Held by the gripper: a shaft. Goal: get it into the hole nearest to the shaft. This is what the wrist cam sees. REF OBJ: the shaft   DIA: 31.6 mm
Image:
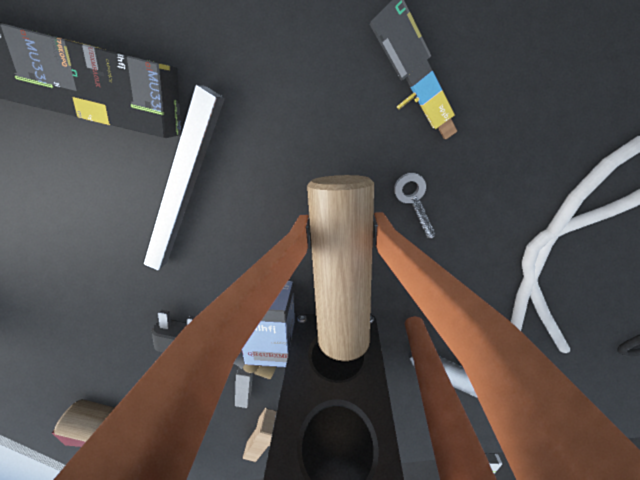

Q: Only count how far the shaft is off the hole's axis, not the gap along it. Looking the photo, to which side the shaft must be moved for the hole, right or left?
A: Left
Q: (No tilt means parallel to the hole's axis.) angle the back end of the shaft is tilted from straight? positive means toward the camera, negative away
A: -7°
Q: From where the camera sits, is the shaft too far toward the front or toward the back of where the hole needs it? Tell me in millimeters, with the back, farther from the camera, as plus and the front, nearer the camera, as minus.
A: +3.7 mm
